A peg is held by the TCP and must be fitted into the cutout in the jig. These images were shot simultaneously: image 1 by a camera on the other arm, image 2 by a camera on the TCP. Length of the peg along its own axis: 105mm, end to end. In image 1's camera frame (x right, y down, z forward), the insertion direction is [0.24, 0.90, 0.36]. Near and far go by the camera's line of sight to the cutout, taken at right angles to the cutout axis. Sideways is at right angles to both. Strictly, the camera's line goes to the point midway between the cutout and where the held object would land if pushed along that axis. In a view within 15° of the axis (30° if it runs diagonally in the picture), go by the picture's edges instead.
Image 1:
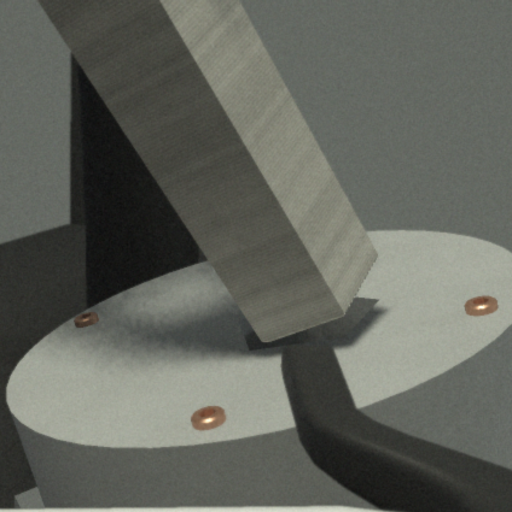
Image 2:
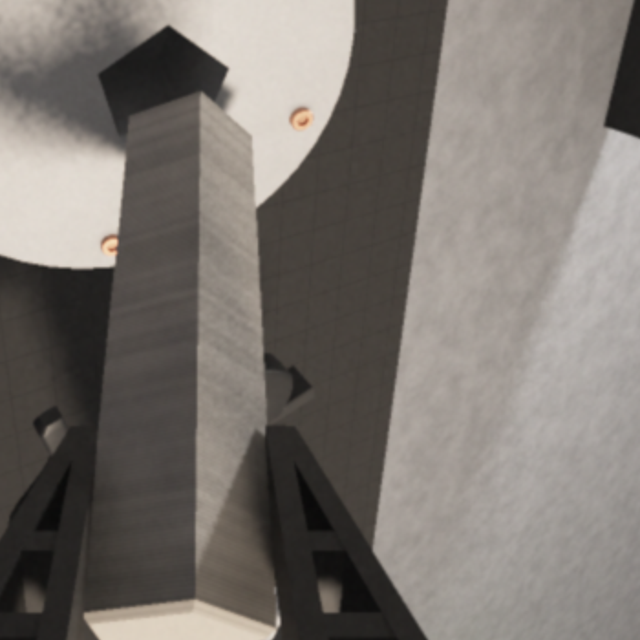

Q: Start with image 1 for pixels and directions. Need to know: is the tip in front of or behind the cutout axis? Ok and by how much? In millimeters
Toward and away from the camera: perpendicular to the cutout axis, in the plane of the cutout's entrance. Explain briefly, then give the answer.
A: Image 1: tip at (313, 296), cutout at (304, 319)
Image 2: tip at (187, 136), cutout at (163, 91)
Let g be the gap along the axis, d the offset away from image 1's camera, and s the offset to the right in image 1
s ≈ 2.7 mm
In image 1 it looks 3.9 mm out along the axis: 0.94 g + 0.34 d = 3.9
In image 2 it looks 11.6 mm out along the axis: 0.51 g - 0.82 d + 0.24 s = 11.6
Solving: g = 7.3 mm, d = -8.8 mm
Final answer: In front, 8.8 mm
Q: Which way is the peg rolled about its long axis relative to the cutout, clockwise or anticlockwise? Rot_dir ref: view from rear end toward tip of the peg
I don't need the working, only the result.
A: Clockwise
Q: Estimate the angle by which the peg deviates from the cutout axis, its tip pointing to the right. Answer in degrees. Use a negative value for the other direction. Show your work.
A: Tip at (313, 296)
50 mm back along its center line: (178, 73)
If it were straight, that would be at (256, 33)
The difference has a component of 83.6 px to the left
At about 5.81 px/mm, that's 83.6 / 5.81 = 14.4 mm
Its rear end leans asin(14.4 / 50) = 17° that way, so its tip points to the right
Final answer: +17
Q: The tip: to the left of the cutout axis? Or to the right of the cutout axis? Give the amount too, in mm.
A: Right, 2.7 mm
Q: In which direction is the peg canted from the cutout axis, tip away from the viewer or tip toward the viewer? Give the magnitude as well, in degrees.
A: Away, 10°
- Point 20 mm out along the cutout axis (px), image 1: (284, 227)
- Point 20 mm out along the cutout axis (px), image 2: (186, 135)
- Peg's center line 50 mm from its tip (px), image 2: (182, 319)
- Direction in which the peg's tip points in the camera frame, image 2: [0.02, -0.75, 0.66]
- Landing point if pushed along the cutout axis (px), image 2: (179, 121)
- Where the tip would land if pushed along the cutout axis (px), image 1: (320, 331)
